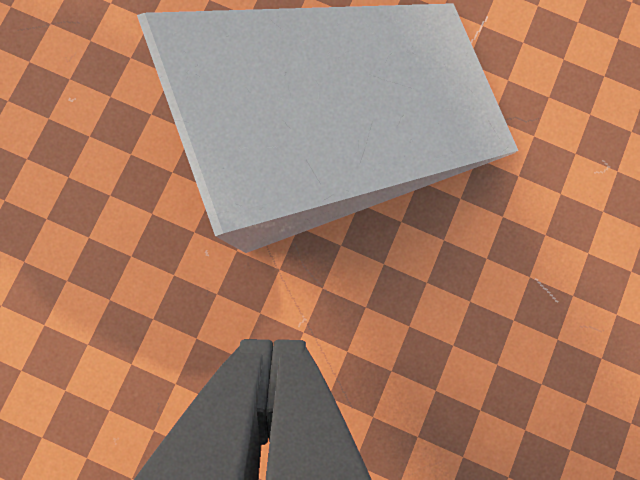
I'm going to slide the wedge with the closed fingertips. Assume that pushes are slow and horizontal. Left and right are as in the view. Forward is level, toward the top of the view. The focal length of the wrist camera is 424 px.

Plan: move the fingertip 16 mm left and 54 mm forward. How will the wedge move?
It slides, and turns clockwise by about 20° (seen from above).

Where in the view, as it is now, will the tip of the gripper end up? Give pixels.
[221, 169]

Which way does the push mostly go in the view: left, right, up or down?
up

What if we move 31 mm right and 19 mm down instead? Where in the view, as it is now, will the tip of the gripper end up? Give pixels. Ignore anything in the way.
[375, 348]

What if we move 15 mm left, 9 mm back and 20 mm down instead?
[232, 376]

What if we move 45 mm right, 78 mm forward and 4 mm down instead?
[420, 100]
